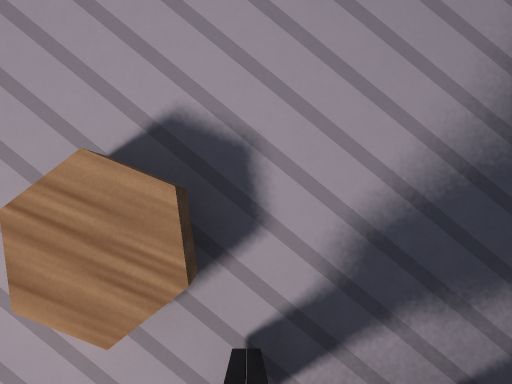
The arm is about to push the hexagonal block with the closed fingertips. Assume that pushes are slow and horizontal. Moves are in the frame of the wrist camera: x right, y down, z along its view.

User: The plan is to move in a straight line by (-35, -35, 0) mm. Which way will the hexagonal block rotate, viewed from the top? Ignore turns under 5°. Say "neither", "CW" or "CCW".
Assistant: neither

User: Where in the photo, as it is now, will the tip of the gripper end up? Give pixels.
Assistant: (148, 277)
